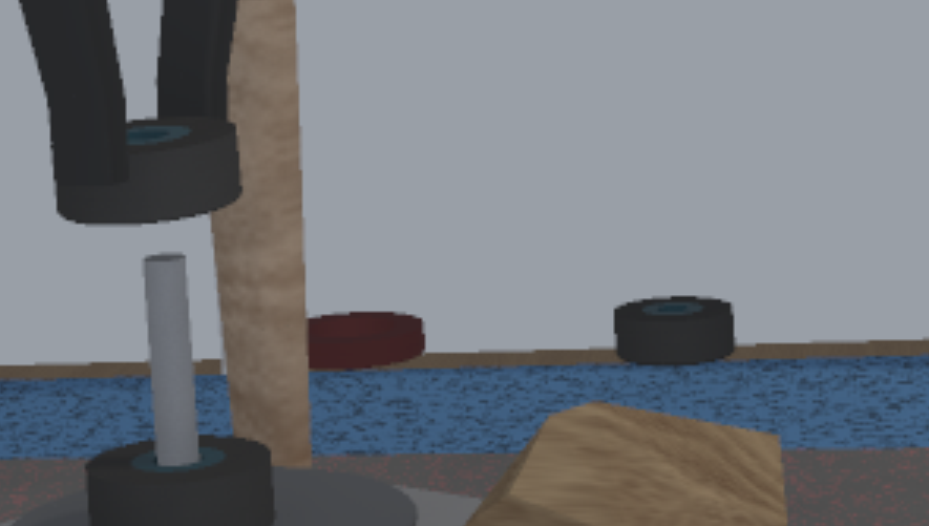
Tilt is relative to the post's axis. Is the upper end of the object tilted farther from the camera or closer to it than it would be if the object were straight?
closer
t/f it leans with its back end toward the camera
true
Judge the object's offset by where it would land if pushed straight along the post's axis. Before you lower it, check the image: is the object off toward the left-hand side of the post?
Yes
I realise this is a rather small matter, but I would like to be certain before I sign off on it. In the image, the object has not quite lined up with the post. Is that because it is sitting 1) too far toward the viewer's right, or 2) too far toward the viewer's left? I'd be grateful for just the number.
2
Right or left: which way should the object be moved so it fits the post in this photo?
right
